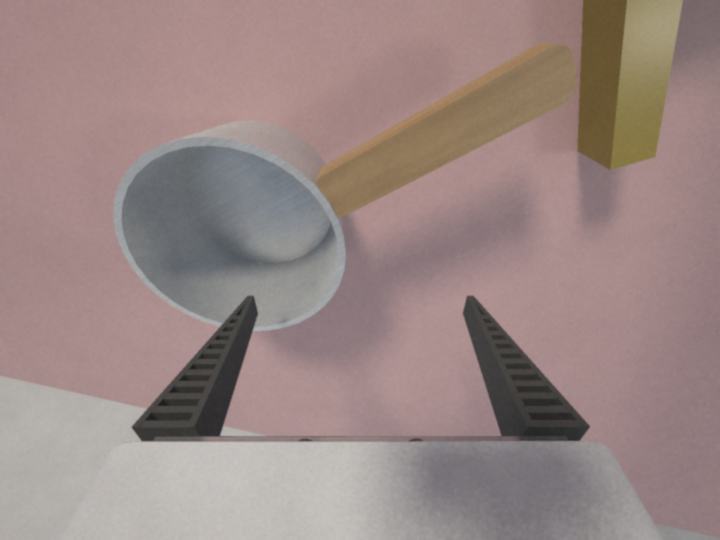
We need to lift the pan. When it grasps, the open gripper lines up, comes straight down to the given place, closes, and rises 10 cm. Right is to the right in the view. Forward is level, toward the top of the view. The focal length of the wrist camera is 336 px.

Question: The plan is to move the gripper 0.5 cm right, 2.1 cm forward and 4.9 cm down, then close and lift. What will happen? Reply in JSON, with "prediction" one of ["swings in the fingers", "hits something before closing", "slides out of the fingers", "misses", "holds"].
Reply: {"prediction": "holds"}

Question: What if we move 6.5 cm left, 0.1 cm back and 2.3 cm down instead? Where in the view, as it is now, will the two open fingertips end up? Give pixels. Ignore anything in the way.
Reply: (152, 279) and (339, 278)

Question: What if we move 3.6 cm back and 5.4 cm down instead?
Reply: (284, 291) and (435, 291)

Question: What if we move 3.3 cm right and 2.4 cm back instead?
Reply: (324, 337) and (517, 336)

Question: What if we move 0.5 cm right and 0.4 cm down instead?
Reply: (267, 299) and (471, 298)

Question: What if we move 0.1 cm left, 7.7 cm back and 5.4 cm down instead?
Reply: (290, 332) and (427, 332)

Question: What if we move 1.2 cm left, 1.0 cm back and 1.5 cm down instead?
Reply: (245, 300) and (434, 300)

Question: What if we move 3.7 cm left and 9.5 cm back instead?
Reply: (227, 410) and (384, 410)

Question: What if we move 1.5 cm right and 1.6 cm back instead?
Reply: (289, 327) and (486, 327)
